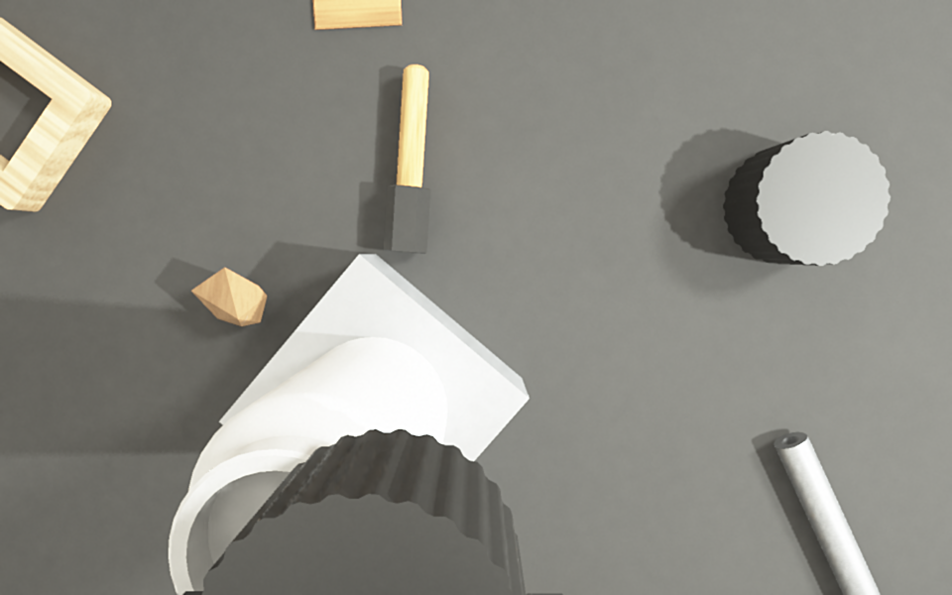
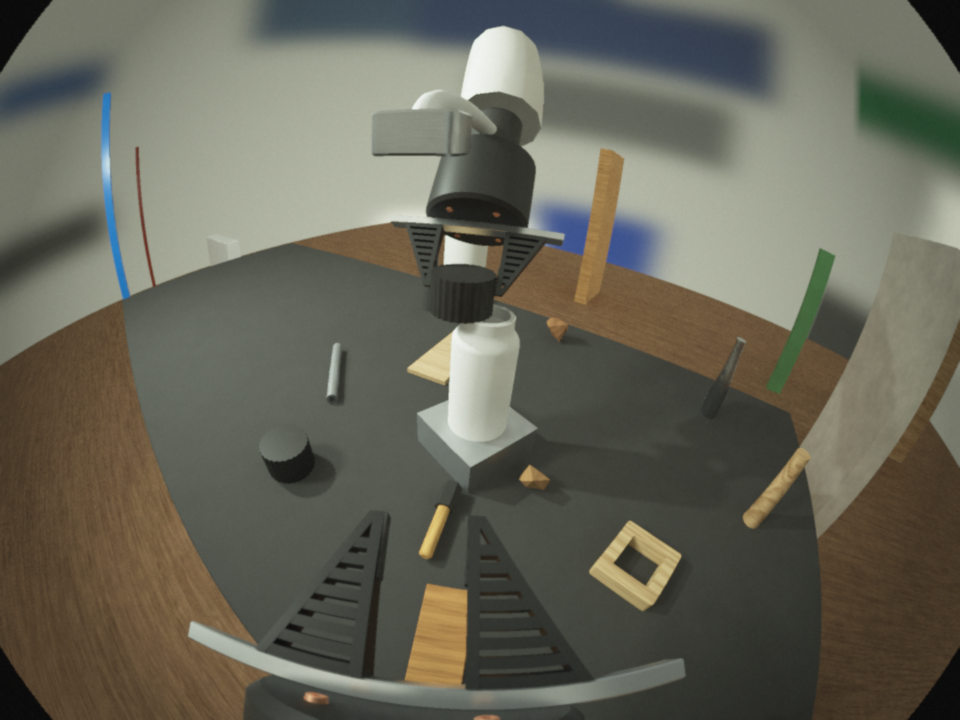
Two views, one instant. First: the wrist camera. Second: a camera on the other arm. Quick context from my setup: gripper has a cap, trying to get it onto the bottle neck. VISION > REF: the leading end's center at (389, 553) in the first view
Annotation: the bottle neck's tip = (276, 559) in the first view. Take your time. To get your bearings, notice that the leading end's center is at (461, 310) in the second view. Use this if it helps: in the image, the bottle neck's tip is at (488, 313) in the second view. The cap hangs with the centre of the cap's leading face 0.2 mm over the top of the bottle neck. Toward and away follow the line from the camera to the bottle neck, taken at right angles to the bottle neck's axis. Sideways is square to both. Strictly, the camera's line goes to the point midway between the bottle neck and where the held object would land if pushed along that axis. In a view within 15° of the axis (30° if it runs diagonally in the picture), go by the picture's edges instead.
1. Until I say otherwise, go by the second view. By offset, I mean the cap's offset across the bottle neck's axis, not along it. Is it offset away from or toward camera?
Away
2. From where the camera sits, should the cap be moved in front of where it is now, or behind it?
in front
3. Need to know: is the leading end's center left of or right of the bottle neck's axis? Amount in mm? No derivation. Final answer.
Left, 20.5 mm
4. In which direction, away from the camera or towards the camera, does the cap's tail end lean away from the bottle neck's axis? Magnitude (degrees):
0.0°
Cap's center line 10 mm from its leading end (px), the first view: (381, 584)
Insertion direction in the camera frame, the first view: [0.00, -0.08, 1.00]
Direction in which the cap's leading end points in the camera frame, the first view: [0.00, -0.08, 1.00]
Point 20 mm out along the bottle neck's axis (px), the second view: (491, 288)
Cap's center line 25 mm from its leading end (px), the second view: (463, 278)
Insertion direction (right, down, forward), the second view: [-0.09, 0.85, 0.52]
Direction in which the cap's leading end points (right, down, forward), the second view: [-0.09, 0.85, 0.52]
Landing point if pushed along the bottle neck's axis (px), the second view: (460, 310)
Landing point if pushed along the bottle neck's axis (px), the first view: (390, 553)
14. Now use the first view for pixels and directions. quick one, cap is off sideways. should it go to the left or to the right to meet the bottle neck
to the left
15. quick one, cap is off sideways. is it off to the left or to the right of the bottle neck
to the right
